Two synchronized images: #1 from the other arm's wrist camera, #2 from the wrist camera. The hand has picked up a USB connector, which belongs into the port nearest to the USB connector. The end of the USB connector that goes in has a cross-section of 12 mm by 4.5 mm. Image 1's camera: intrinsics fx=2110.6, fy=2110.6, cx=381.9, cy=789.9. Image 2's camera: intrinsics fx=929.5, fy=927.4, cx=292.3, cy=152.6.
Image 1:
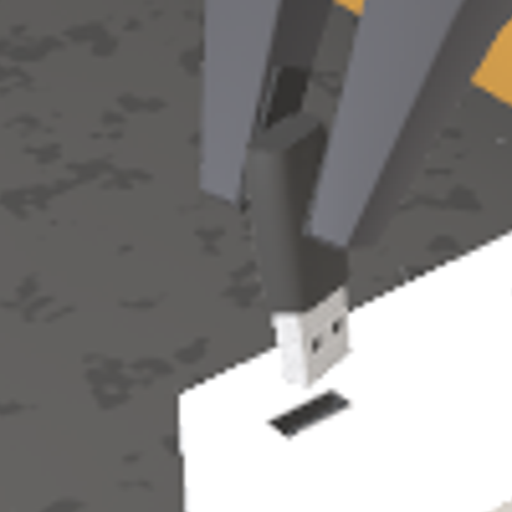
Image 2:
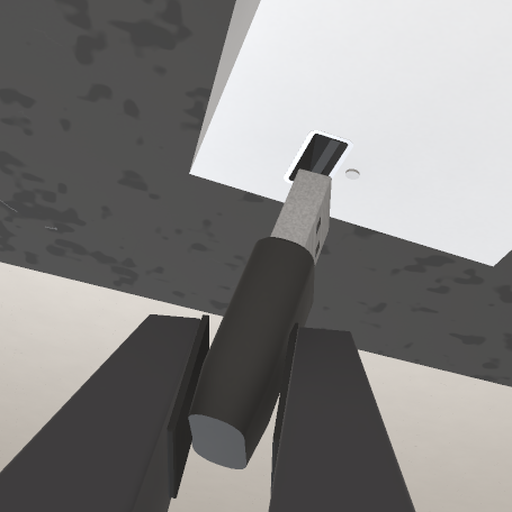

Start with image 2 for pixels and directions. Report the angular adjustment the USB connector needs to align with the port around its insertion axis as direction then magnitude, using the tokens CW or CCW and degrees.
CW 18
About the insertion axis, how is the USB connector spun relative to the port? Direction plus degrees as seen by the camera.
CCW 18°
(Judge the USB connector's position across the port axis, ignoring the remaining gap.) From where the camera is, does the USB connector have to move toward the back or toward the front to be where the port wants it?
back
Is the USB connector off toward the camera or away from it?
toward
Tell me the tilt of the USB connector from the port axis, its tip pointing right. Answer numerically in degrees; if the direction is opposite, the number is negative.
+10
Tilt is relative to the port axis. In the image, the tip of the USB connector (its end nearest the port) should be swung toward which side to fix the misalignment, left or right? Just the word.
left
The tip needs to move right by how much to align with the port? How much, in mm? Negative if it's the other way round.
0
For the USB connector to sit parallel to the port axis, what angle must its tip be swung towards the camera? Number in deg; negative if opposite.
+3
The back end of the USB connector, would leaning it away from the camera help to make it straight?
Yes
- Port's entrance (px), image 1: [310, 413]
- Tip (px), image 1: [318, 368]
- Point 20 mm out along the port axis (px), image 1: [307, 298]
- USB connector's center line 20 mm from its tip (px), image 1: [300, 240]
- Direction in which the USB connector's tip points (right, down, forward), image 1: [0.11, 0.77, 0.63]
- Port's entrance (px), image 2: [317, 162]
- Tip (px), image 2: [314, 199]
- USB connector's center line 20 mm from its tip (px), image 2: [264, 325]
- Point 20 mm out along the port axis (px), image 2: [295, 287]
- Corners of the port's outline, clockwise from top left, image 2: [315, 132], [349, 143], [319, 189], [287, 179]
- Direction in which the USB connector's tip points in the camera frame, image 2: [0.32, -0.73, 0.61]
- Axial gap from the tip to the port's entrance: 7 mm
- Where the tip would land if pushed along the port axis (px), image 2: [321, 156]
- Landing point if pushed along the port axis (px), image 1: [319, 409]
